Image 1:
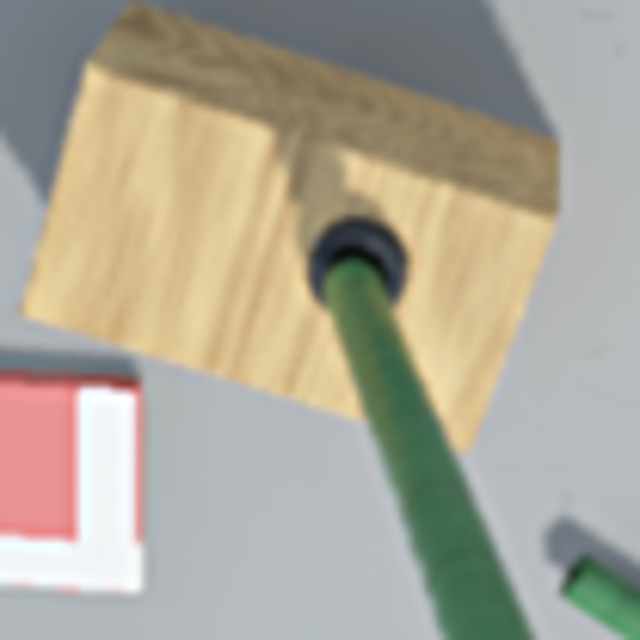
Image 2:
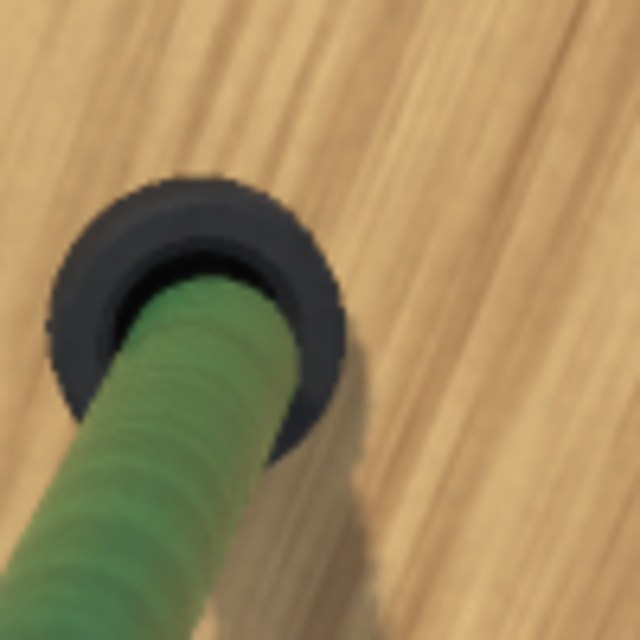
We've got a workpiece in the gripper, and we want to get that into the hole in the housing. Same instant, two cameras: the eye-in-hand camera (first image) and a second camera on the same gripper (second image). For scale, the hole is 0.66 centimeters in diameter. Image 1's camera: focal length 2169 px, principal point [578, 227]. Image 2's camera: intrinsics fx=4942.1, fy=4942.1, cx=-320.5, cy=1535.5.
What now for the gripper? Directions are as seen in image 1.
Tilt the workpiece's tail end 11° left and 8° away from the camera, pivoting on its tip. Then guide it straight in.
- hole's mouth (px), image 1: [356, 276]
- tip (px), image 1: [352, 291]
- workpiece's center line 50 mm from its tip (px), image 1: [428, 486]
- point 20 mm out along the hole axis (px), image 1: [336, 359]
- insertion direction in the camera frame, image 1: [0.00, -0.38, 0.93]
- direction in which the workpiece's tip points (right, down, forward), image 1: [-0.22, -0.29, 0.93]
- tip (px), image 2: [210, 365]
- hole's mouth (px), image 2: [200, 343]
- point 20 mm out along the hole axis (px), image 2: [258, 461]
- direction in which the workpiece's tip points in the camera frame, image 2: [0.22, -0.48, 0.85]
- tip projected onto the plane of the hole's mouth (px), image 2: [200, 344]
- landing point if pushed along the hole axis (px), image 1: [356, 276]
